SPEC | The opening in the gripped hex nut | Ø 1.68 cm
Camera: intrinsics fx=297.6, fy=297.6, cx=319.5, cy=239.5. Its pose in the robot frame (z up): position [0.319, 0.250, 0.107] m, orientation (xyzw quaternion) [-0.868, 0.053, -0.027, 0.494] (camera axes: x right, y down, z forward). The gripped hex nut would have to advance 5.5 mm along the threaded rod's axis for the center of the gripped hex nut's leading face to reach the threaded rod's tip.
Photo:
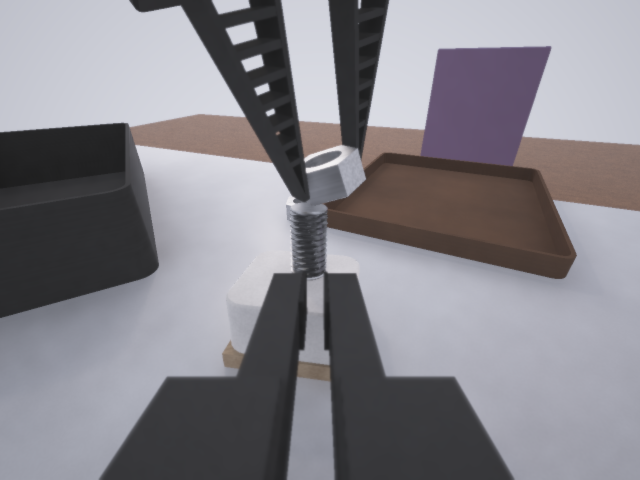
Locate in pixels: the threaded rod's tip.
(308, 207)

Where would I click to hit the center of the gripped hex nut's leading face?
(332, 189)

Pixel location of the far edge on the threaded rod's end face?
(309, 202)

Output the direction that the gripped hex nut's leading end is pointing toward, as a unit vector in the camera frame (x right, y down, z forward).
[0.32, 0.82, 0.48]

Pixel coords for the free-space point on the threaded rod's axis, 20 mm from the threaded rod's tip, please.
(308, 156)

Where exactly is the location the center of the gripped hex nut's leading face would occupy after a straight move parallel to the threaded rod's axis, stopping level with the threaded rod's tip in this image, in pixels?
(331, 201)

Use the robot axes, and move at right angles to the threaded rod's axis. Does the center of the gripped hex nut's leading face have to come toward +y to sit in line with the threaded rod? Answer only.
No

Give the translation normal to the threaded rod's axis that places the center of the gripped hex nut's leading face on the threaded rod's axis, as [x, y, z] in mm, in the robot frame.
[-10.7, -7.7, 1.5]

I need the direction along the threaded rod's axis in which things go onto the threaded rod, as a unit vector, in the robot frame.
[-0.04, -0.14, -0.99]

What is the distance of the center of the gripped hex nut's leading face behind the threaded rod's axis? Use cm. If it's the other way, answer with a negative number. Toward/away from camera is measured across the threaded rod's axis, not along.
+0.91

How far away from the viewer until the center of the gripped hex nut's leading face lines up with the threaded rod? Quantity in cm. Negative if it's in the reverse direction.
-0.91

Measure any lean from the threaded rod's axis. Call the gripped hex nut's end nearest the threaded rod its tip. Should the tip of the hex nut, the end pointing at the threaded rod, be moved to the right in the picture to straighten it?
No

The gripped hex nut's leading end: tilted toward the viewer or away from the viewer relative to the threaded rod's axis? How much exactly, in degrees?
8 degrees away

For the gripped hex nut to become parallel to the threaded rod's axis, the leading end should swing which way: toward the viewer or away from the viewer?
Toward

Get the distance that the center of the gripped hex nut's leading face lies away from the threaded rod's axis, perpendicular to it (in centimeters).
1.33
